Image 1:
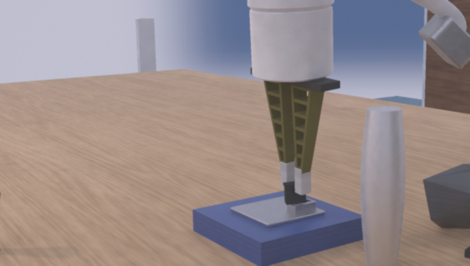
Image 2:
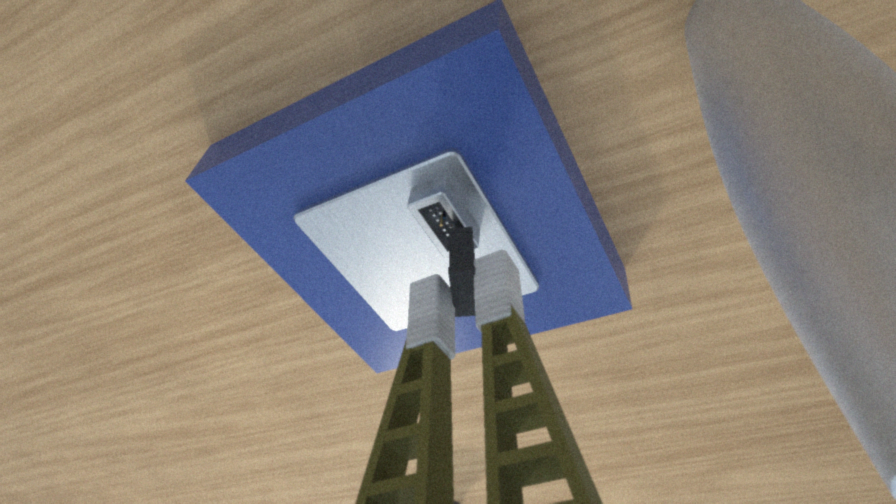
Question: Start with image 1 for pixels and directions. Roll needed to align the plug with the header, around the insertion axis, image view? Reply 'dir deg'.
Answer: ccw 23

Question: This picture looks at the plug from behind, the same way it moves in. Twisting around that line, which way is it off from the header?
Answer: Clockwise.

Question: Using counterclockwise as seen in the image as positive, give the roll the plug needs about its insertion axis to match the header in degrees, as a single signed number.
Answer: 23

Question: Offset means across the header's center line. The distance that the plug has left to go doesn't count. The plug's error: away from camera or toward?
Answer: Toward the camera.

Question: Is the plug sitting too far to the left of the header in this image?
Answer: Yes

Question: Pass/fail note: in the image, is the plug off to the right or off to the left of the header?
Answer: Off to the left

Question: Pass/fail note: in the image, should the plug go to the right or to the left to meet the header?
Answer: To the right

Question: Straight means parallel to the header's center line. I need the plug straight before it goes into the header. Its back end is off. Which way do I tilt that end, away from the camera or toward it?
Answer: Away from the camera.

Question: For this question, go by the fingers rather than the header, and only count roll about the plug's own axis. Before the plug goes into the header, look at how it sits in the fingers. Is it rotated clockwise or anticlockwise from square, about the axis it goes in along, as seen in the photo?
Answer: It's rotated clockwise from square.

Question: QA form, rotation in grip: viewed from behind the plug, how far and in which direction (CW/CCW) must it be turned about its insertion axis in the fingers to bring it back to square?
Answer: 23° CCW

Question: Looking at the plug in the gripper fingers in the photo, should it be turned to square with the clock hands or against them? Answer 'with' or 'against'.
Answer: against
